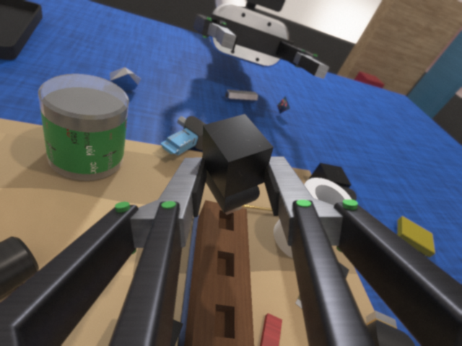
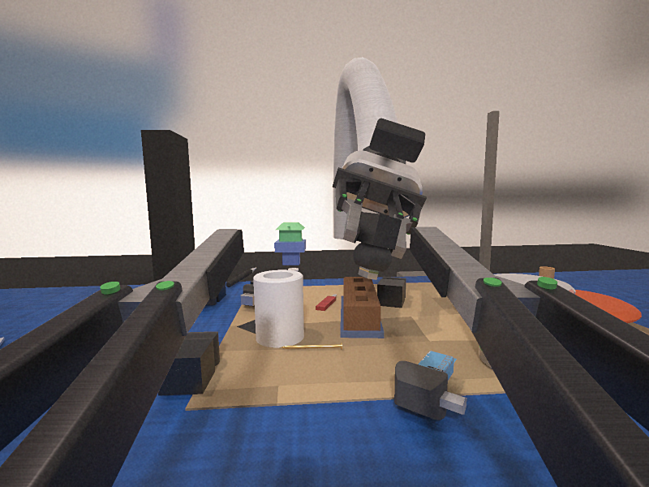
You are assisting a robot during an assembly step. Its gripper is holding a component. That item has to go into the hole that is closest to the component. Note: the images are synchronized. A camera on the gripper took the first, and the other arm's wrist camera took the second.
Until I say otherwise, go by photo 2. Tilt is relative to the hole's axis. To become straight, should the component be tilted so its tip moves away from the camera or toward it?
It should be tilted so its tip moves away from the camera.
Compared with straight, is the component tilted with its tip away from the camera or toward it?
It's tilted with its tip toward the camera.
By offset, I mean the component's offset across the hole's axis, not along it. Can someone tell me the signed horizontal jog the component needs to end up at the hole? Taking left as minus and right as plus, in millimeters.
-4.6 mm
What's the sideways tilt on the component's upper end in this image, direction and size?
Right, 12.8°
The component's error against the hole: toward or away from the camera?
Away
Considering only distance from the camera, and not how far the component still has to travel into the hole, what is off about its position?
It is too far from the camera
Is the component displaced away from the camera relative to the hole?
Yes
